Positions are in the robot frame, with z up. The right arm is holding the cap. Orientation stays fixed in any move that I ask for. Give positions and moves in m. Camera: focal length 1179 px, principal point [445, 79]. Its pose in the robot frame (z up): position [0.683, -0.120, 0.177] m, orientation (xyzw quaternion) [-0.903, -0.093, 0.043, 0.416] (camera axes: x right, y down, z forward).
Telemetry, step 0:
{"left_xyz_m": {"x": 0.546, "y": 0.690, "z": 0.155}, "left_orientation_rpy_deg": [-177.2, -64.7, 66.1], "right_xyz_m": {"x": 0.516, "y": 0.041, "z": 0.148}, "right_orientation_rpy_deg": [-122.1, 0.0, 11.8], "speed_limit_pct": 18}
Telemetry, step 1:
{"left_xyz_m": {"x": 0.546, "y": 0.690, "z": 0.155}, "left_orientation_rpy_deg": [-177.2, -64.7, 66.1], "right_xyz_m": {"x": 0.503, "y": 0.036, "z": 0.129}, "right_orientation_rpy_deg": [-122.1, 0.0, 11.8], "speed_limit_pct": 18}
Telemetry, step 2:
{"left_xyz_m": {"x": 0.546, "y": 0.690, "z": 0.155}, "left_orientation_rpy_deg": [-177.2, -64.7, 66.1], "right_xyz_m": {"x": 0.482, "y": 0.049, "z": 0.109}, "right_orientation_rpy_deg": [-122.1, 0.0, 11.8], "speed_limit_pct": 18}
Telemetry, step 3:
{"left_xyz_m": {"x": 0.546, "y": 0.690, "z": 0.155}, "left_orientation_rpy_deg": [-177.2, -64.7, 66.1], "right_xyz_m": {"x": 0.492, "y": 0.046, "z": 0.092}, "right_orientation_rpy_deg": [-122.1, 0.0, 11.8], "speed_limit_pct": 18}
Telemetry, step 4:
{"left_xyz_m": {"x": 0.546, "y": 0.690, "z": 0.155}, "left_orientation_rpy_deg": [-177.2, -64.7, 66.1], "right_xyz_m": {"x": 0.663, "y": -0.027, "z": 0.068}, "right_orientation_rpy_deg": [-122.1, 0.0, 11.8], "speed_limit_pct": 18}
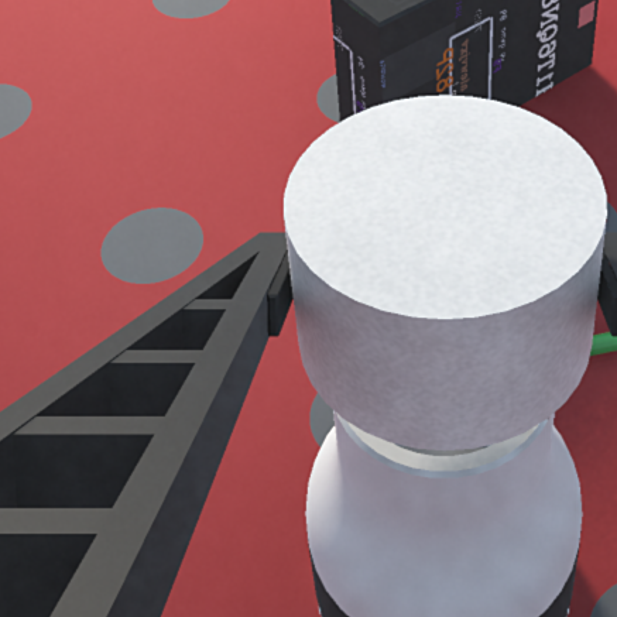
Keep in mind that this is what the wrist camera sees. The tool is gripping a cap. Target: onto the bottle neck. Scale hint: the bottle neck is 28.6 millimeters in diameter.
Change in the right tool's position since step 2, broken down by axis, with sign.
{"x": 0.181, "y": -0.076, "z": -0.041}
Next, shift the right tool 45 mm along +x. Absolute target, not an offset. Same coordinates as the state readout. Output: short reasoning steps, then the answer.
Now at {"x": 0.663, "y": -0.027, "z": 0.068}
Move by {"x": 0.045, "y": 0.000, "z": 0.000}
x: 0.663 + 0.045 = 0.708
y: -0.027 + 0.000 = -0.027
z: 0.068 + 0.000 = 0.068
Answer: {"x": 0.708, "y": -0.027, "z": 0.068}
